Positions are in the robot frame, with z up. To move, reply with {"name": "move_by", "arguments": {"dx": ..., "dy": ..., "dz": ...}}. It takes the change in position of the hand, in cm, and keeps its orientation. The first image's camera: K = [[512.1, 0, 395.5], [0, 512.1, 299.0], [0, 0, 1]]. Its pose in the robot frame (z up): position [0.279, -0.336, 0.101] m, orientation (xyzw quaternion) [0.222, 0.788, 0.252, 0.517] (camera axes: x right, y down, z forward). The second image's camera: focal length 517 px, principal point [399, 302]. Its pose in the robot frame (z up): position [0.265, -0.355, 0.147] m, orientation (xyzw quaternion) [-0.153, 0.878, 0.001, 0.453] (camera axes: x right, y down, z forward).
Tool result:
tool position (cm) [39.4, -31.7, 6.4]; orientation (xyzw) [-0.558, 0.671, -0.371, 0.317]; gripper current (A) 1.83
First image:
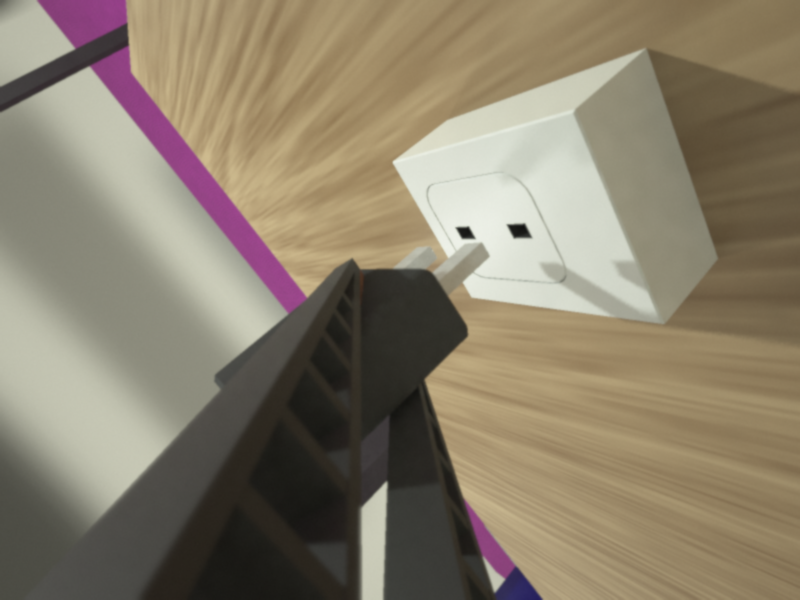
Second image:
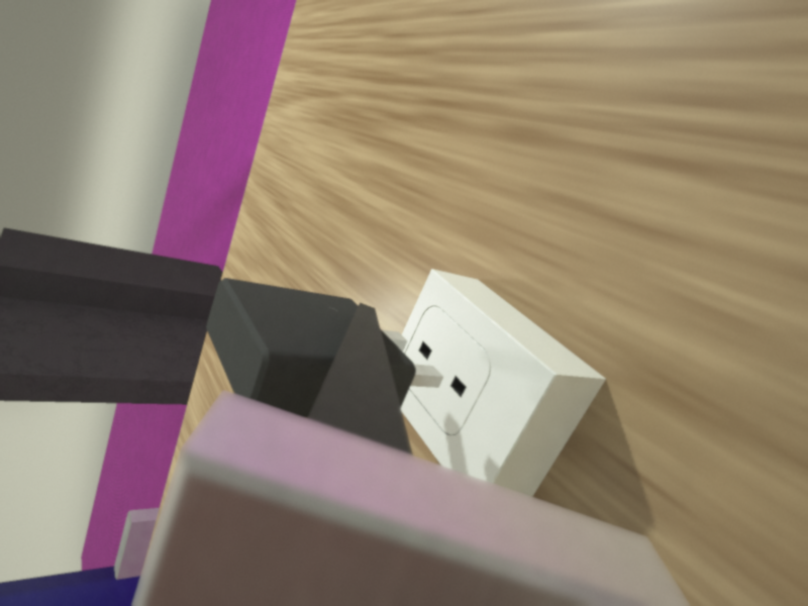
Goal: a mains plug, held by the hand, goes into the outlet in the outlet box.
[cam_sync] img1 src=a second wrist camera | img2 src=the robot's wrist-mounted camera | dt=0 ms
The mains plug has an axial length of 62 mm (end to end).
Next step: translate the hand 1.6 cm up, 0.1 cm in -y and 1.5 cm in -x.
{"name": "move_by", "arguments": {"dx": -1.5, "dy": -0.1, "dz": 1.6}}
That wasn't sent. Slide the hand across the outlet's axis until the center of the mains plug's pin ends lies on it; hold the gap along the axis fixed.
{"name": "move_by", "arguments": {"dx": 0.6, "dy": 0.4, "dz": 0.0}}
